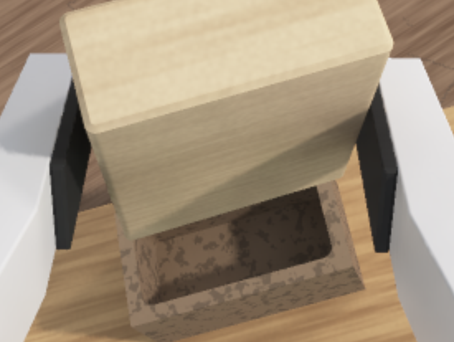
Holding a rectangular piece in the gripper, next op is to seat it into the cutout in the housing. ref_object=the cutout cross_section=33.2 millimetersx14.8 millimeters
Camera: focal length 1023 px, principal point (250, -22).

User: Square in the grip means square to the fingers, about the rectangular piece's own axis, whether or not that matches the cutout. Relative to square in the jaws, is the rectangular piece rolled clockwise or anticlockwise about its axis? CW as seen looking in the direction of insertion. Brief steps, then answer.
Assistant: Across its leading end, its midline runs from (119, 195) to (326, 135)
Square in the fingers, that would run from (116, 163) to (331, 166)
So it's rolled about 17° anticlockwise
Answer: Anticlockwise
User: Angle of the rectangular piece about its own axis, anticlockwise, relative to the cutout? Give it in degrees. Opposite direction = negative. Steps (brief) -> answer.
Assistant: Across its leading end, its midline runs from (119, 195) to (326, 135)
Matched to the cutout, that would run from (117, 187) to (328, 143)
So it's rolled about 5° anticlockwise
Answer: 5
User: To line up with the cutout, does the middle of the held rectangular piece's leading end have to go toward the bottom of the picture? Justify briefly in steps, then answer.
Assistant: Leading end at (224, 165), cutout at (229, 238)
Gap along the axis ≈ 33.3 mm
Pushed straight in, it lands at (270, 227)
Its miss has a component of 9.3 px toward the top of the picture
Scale that way ≈ 5.88 px/mm
Offset = 9.3 / 5.88 = 1.6 mm
Answer: Yes
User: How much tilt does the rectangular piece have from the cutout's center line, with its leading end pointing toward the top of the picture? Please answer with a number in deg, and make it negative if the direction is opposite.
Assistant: 2
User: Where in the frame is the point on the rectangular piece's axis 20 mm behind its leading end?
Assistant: (225, 118)
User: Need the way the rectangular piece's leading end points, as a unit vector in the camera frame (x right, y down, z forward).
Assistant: [-0.03, 0.45, 0.89]
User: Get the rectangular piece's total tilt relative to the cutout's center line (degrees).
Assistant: 14
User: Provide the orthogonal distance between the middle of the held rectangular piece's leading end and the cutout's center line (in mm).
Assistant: 7.3
